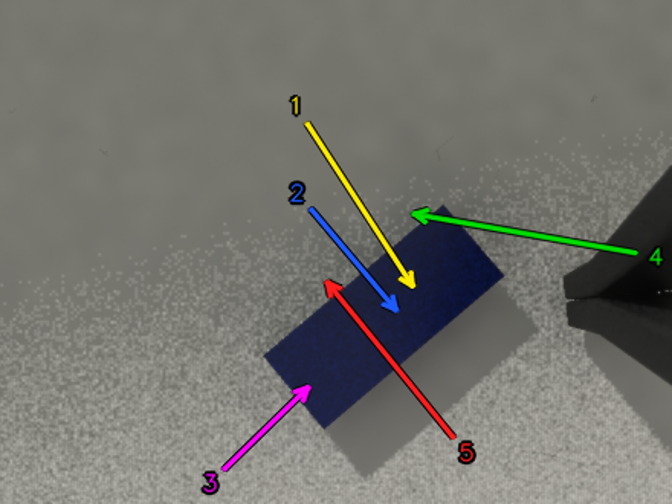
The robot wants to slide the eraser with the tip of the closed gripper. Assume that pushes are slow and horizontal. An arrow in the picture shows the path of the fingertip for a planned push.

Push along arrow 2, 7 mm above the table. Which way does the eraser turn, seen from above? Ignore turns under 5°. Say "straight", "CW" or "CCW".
CW
